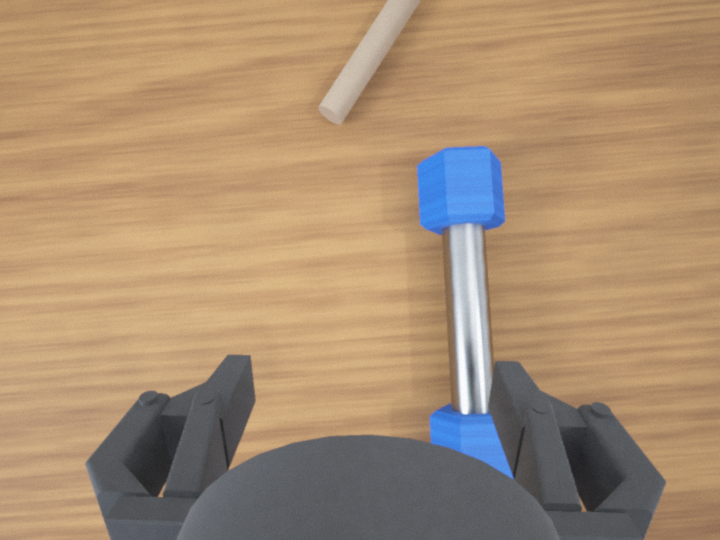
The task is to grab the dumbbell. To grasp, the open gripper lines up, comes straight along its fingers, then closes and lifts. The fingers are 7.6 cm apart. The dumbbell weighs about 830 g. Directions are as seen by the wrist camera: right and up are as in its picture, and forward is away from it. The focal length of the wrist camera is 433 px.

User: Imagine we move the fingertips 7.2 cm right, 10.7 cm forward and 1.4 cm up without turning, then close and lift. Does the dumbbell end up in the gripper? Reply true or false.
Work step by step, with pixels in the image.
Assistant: Open fingertips: (426, 307) and (561, 309)
Their height above the table: 1.6 cm
Way in: clear.
The fingers overlap it by 2.5 cm from their tips.
Width at the pads: 2.4 cm
Once gripped, the pads press on it head-on.
Weight: about 830 g
Center of mass: (468, 316)
The pads can hold that.
Answer: true

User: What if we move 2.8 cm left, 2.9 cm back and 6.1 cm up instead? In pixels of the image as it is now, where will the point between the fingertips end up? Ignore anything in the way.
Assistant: (261, 168)

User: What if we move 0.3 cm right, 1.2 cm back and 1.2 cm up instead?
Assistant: (382, 351)

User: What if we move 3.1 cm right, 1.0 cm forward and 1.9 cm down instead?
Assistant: (461, 429)

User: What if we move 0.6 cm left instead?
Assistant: (352, 382)
